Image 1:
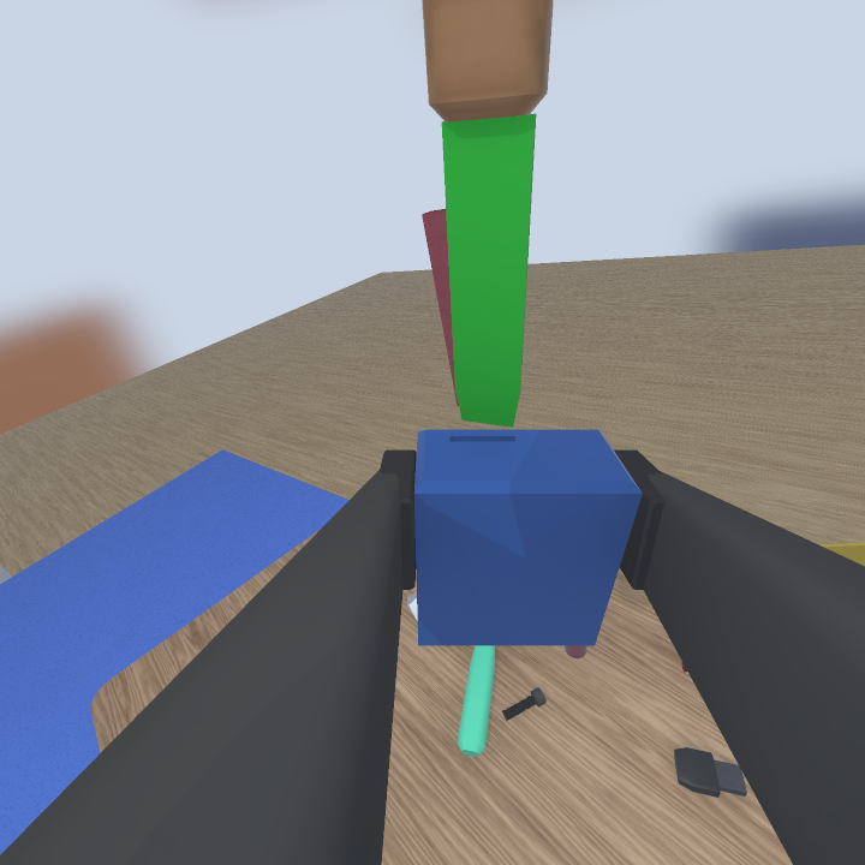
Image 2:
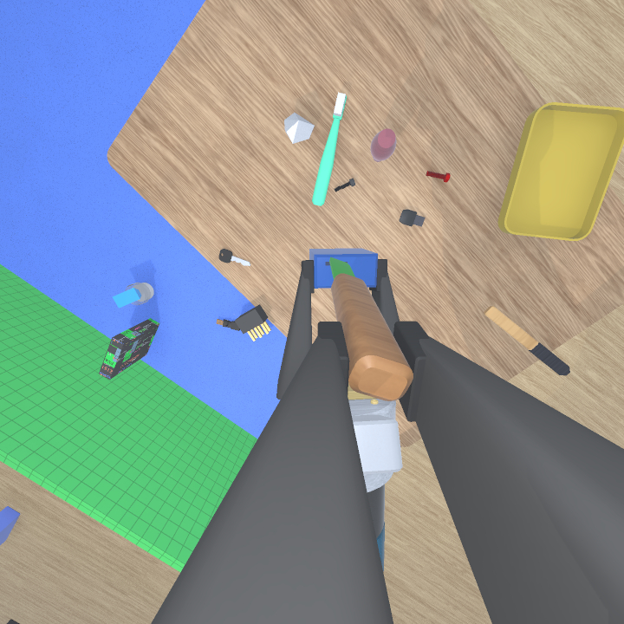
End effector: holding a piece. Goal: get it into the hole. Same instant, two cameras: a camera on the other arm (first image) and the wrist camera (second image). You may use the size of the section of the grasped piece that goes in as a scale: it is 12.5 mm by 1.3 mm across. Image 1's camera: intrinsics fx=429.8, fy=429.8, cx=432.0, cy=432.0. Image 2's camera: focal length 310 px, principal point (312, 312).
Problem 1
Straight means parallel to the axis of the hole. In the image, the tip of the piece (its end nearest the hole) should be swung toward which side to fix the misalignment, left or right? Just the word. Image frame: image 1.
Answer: left
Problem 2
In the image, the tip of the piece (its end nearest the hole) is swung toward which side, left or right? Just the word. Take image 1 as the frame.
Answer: right
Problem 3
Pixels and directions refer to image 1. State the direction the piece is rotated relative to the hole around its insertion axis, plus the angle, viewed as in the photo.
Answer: clockwise, 20°
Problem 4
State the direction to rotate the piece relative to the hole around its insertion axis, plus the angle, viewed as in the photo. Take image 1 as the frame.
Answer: counterclockwise, 20°
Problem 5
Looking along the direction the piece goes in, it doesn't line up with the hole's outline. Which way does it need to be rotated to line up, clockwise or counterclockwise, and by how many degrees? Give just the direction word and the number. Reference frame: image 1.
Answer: counterclockwise 20
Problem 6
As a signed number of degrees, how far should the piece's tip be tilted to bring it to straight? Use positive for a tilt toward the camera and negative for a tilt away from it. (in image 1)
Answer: +7°
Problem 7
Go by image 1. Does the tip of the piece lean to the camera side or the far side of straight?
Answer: It leans to the far side, by 7°.
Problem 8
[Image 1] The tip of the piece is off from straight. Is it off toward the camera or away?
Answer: away
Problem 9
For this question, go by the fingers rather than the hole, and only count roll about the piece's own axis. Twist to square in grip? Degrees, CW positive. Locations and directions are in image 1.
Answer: -20°
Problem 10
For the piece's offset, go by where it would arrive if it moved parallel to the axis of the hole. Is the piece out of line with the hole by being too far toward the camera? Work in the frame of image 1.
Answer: No
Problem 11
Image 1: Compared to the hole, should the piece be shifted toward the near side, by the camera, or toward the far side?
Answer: Toward the near side, 2.3 mm.
